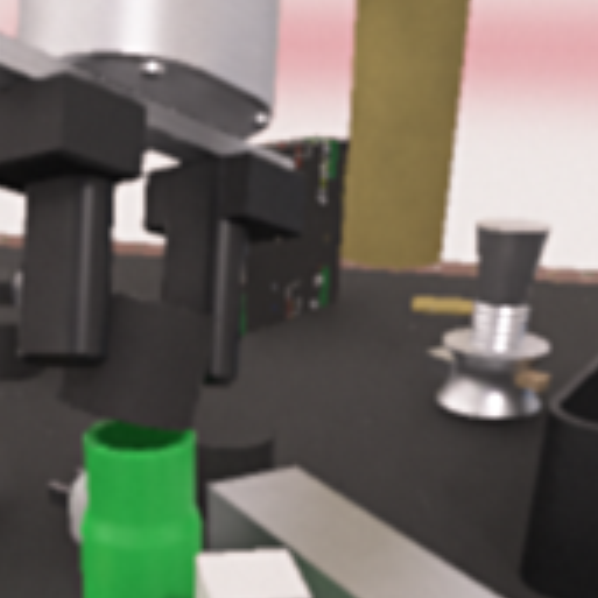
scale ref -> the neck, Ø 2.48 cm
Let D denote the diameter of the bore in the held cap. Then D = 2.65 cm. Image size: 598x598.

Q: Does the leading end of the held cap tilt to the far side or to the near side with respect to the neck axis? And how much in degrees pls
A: 12.9 degrees to the near side

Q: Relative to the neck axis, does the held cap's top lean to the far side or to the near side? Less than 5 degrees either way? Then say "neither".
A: Far side

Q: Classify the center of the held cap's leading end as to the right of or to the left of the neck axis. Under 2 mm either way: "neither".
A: Left

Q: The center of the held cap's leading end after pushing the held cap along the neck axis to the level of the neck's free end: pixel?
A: (125, 434)

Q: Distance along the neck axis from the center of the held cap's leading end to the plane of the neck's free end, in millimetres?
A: 4.9 mm

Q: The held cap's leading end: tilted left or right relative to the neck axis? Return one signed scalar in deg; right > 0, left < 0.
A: -13.3

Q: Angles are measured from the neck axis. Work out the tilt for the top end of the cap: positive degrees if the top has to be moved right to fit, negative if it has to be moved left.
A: -13.3°

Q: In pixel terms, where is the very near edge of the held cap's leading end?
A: (128, 423)

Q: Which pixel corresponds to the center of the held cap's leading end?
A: (124, 413)

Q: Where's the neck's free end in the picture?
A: (139, 433)

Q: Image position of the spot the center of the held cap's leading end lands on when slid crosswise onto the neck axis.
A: (139, 412)
